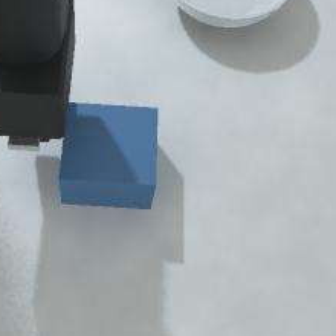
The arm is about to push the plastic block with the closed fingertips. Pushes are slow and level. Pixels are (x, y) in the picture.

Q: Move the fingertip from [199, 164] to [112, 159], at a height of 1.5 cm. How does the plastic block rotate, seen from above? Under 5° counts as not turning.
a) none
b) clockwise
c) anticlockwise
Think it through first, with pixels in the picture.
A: In the picture, it goes mostly left.
The center of mass is at [109, 156].
The push's line passes through the center of mass.
Pushing left, through the center of mass, slides it with almost no turn.
Answer: a
